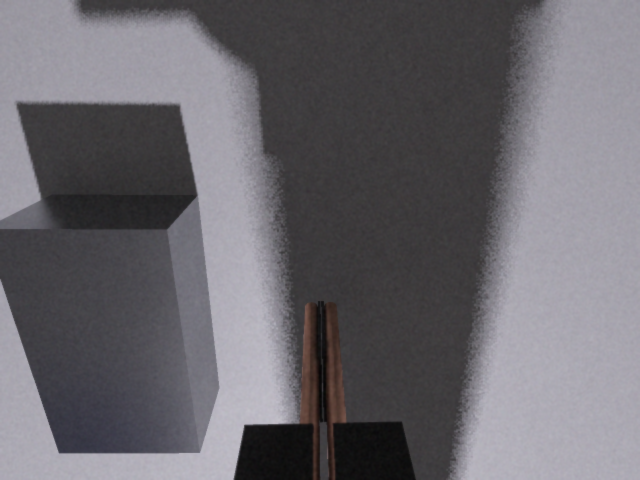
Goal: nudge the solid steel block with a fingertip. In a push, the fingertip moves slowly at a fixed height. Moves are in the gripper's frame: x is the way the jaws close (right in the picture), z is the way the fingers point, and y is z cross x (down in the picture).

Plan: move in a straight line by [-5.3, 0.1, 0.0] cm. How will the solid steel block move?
It slides along with almost no turn.

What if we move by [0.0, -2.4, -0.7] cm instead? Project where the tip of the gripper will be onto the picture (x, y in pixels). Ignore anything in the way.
[320, 273]
